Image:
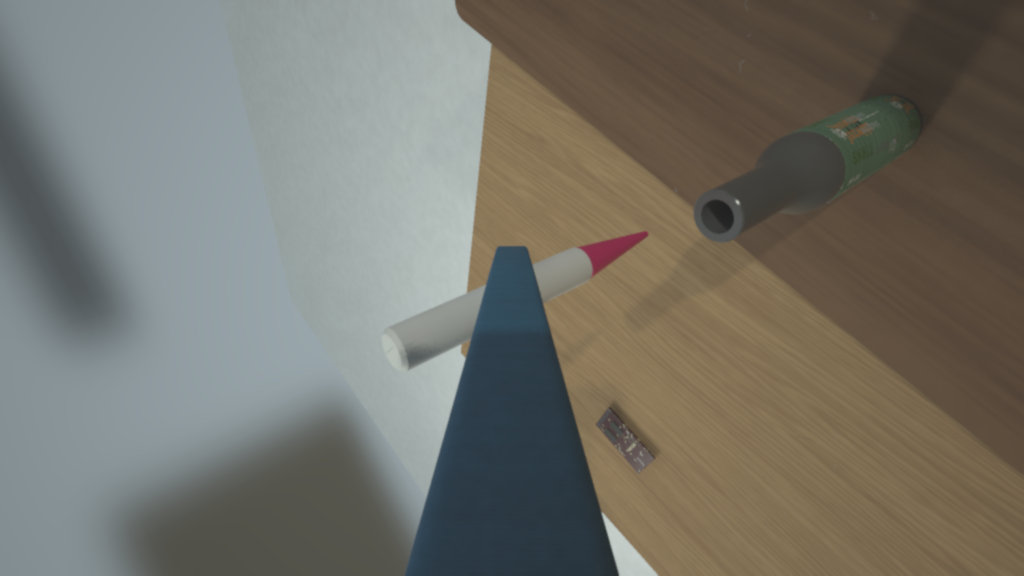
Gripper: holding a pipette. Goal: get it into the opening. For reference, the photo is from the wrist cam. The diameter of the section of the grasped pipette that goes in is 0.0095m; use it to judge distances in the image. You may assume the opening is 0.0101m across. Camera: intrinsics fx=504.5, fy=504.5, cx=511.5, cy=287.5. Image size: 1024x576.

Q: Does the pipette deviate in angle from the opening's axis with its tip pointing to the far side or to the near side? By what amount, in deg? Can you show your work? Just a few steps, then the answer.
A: If it were straight, the pipette would be seen about 42° from end-on
It's seen about 41° from end-on
Its tail end leans 42 - 41 = 1° to the near side, so its tip points to the far side
=> far side, 1°
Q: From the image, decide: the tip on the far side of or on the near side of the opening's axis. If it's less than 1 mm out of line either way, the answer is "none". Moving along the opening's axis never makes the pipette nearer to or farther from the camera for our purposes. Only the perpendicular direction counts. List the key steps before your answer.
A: Tip at (646, 233), opening at (717, 216)
Gap along the axis ≈ 10.4 mm
Pushed straight in, it lands at (666, 223)
Its miss has a component of 47.4 px to the far side
Scale that way ≈ 2.84 px/mm
Offset = 47.4 / 2.84 = 16.7 mm
=> far side
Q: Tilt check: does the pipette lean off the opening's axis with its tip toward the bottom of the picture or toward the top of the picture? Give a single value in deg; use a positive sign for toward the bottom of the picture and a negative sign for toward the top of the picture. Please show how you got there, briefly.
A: Tip at (646, 233)
50 mm back along its center line: (522, 291)
If it were straight, that would be at (521, 296)
The difference has a component of 4.0 px toward the top of the picture
At about 4.02 px/mm, that's 4.0 / 4.02 = 1.0 mm
Its tail end leans asin(1.0 / 50) = 1° that way, so its tip points toward the bottom of the picture
=> +1
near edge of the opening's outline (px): (731, 209)
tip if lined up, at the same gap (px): (696, 228)
